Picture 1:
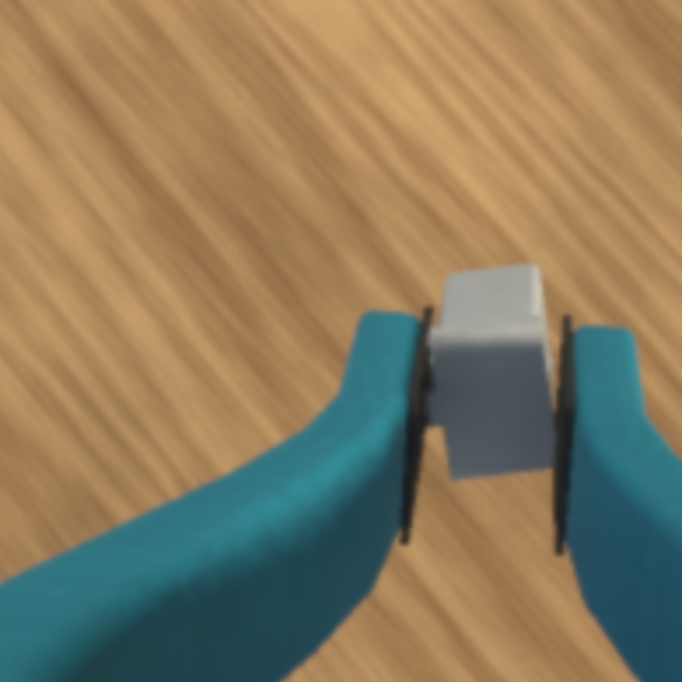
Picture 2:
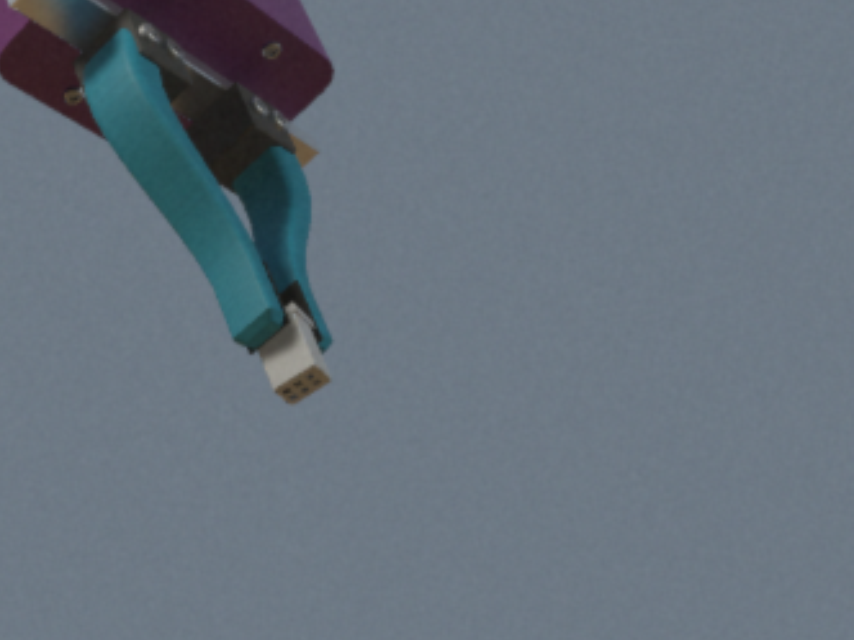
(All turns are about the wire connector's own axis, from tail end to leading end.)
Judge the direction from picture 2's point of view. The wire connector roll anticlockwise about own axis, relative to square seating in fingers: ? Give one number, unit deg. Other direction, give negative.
-12

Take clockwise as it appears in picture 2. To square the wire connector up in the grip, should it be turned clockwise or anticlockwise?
anticlockwise
